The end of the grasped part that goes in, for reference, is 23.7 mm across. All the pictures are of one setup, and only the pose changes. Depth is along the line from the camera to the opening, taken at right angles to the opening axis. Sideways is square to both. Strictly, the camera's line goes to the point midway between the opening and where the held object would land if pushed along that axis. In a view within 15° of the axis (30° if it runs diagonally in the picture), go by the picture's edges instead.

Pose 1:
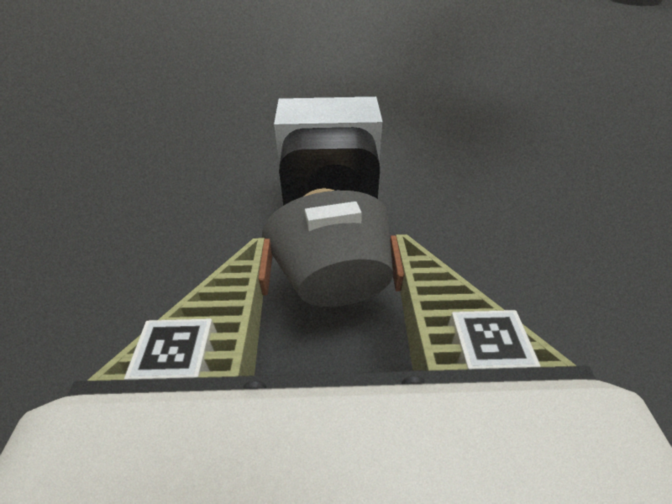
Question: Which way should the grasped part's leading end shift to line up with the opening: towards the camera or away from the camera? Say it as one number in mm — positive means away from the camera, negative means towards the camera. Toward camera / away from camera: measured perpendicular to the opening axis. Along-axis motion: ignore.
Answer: 0
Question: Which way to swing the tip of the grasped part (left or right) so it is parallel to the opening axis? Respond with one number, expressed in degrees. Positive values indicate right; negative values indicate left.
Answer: 11
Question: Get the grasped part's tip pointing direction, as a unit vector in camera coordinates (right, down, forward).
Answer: [-0.22, -0.64, 0.74]

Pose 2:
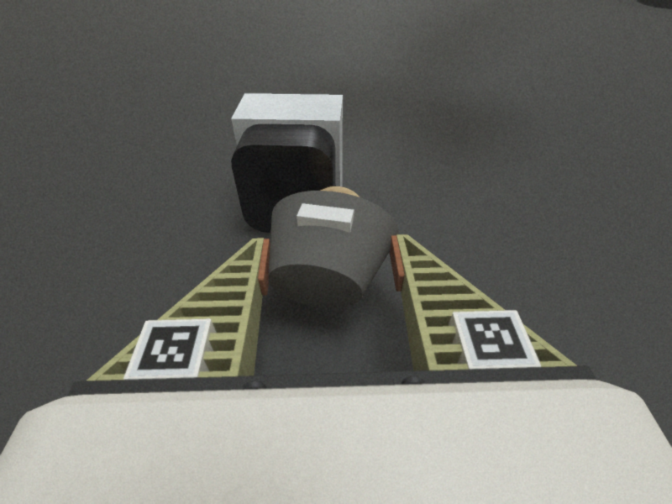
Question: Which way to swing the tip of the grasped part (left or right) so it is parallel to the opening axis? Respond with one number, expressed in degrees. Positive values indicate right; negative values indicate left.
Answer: -8
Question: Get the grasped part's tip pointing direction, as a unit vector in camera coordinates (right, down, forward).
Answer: [0.20, -0.69, 0.70]

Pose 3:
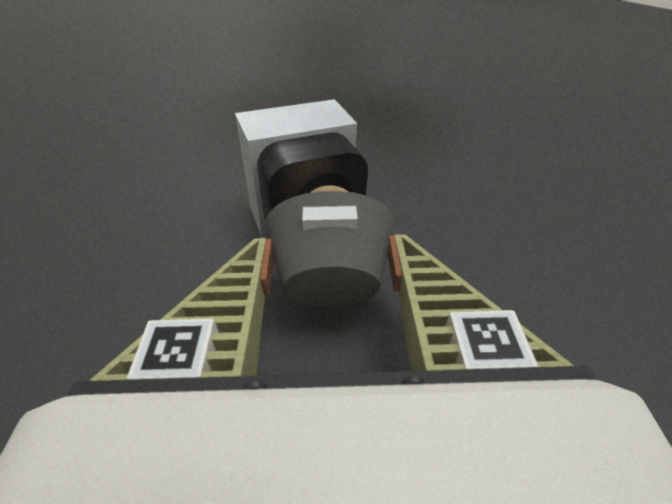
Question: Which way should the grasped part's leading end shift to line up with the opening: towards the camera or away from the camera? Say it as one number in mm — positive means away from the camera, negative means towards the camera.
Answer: 0
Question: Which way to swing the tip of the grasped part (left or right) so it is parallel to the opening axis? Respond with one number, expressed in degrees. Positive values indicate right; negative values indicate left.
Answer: -18
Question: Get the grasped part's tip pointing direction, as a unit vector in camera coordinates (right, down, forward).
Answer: [-0.03, -0.71, 0.71]

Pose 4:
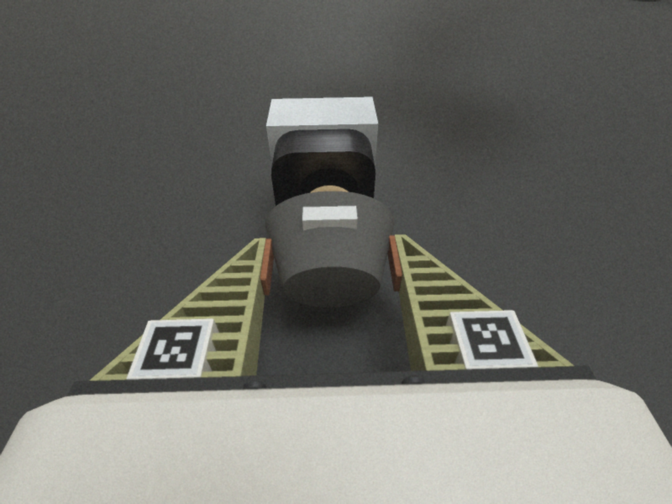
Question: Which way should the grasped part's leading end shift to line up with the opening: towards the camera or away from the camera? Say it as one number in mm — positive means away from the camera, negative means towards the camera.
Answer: 0
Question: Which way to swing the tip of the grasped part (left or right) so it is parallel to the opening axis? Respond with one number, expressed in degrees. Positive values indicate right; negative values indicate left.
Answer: 0
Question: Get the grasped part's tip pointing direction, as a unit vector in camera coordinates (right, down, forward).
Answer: [-0.03, -0.71, 0.71]

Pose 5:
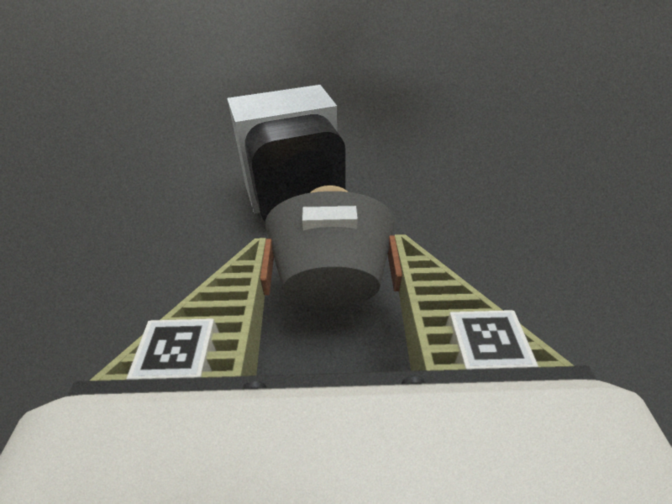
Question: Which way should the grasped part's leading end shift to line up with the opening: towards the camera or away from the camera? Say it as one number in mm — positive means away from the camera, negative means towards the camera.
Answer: 1
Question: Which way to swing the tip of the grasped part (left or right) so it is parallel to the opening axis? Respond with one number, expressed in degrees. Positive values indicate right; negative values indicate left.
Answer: -16
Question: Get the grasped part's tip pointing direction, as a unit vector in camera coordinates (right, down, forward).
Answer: [-0.03, -0.71, 0.71]

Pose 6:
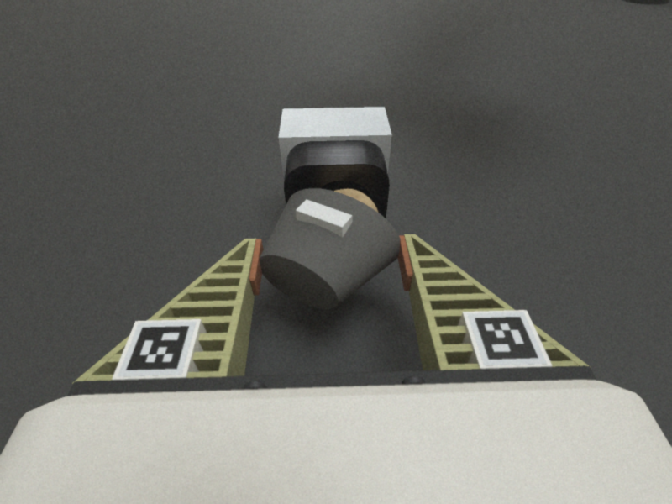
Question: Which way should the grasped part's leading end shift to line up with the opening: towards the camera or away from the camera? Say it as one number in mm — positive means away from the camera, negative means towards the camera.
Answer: 2
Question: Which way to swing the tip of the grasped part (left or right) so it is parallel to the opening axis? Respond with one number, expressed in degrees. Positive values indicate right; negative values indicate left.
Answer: -31
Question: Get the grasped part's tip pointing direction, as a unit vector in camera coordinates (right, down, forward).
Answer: [0.49, -0.62, 0.61]

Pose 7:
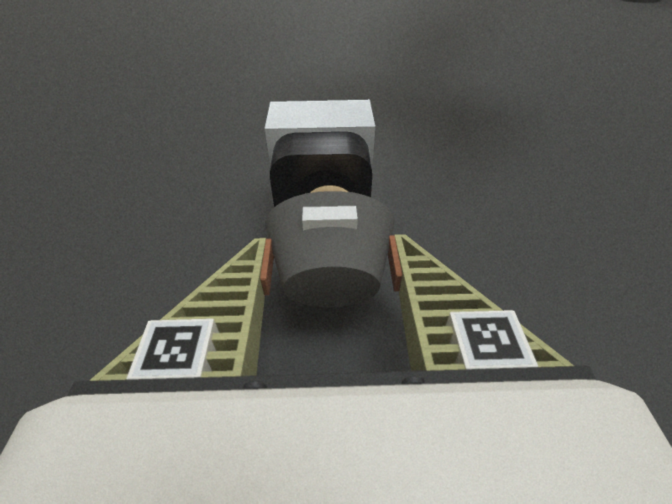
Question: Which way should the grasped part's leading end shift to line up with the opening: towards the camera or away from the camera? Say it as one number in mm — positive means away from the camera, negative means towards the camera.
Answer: 2
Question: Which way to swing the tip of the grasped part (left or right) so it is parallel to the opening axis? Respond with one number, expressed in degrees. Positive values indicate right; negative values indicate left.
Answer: 0
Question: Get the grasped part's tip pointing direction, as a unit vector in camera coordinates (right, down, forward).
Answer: [-0.03, -0.71, 0.71]

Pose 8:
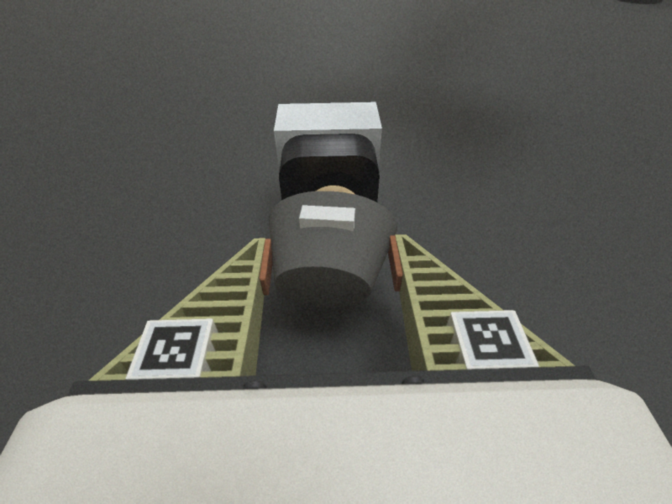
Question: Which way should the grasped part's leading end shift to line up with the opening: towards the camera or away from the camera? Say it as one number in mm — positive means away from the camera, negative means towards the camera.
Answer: 4
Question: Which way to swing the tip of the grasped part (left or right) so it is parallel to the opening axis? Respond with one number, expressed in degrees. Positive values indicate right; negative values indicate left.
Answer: -7
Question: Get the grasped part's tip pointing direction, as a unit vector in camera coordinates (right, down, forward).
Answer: [0.10, -0.71, 0.70]
